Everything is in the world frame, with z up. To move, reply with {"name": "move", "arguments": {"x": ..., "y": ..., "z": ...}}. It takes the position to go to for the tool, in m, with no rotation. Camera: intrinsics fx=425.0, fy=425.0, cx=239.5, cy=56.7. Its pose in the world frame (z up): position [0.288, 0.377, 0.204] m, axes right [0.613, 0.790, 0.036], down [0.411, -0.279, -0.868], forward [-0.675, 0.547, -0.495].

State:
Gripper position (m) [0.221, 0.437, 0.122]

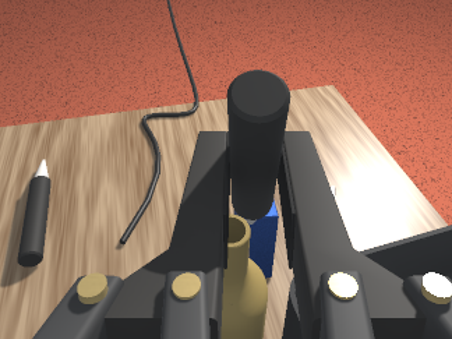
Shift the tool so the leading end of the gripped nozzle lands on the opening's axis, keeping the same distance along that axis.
{"name": "move", "arguments": {"x": 0.213, "y": 0.434, "z": 0.122}}
